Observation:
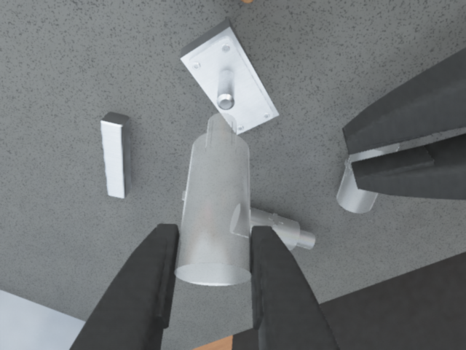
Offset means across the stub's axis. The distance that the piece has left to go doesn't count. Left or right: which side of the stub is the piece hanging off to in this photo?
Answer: left
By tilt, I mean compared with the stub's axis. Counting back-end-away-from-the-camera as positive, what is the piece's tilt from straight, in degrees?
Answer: 7 degrees
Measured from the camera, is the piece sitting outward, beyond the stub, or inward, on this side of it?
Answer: Outward
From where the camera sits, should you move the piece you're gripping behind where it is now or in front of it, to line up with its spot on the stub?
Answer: In front
